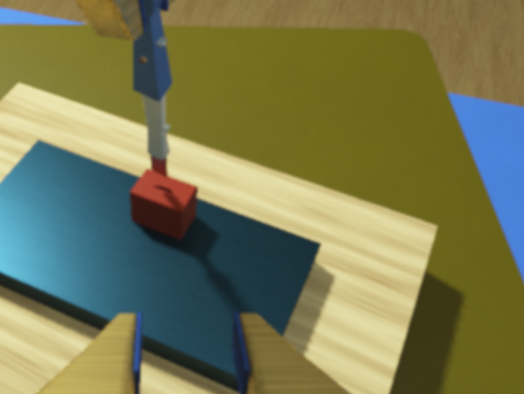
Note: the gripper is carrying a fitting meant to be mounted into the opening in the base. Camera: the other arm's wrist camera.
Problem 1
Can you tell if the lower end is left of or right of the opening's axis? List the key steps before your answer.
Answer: Lower end at [160, 173], opening at [164, 188]
Gap along the axis ≈ 6.8 mm
Pushed straight in, it lands at [160, 186]
Its miss has a component of 3.7 px left
Scale that way ≈ 2.74 px/mm
Offset = 3.7 / 2.74 = 1.4 mm
Answer: Left

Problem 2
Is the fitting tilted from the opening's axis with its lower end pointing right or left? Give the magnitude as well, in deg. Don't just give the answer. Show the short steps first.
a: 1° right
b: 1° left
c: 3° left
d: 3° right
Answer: Lower end at [160, 173]
50 mm back along its center line: [152, 82]
If it were straight, that would be at [161, 49]
The difference has a component of 8.1 px left
At about 3.55 px/mm, that's 8.1 / 3.55 = 2.3 mm
Its upper end leans asin(2.3 / 50) = 3° that way, so its lower end points right
Answer: d

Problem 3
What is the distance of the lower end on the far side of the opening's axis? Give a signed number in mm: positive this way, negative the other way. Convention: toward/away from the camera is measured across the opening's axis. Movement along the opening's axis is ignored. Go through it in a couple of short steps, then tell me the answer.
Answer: Lower end at [160, 173], opening at [164, 188]
Gap along the axis ≈ 6.8 mm
Pushed straight in, it lands at [160, 186]
Its miss has a component of 2.6 px away from the camera
Scale that way ≈ 2.02 px/mm
Offset = 2.6 / 2.02 = 1.3 mm
Answer: 1.3

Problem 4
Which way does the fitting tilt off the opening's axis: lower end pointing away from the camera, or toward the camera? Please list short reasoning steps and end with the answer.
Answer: Lower end at [160, 173]
50 mm back along its center line: [152, 82]
If it were straight, that would be at [161, 49]
The difference has a component of 28.0 px toward the camera
At about 2.2 px/mm, that's 28.0 / 2.2 = 12.7 mm
Its upper end leans asin(12.7 / 50) = 15° that way, so its lower end points away from the camera
Answer: Away
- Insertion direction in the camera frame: [0.00, 0.57, 0.82]
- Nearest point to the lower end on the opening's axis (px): [164, 175]
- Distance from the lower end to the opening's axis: 1.9 mm
